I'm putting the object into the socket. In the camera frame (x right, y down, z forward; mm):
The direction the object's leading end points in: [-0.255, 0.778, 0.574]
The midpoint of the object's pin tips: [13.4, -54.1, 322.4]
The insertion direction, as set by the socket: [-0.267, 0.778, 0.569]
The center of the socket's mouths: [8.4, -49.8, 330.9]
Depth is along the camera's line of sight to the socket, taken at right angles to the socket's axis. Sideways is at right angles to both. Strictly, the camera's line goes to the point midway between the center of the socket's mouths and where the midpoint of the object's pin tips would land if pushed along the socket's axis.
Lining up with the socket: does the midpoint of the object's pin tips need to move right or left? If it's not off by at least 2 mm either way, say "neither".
Left
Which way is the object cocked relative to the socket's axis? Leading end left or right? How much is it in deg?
1 degree right
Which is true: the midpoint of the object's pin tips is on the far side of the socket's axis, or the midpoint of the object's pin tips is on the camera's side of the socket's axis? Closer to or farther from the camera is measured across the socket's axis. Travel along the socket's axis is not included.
Camera's side
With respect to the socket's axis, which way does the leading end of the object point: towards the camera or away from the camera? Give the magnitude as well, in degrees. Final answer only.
0 degrees
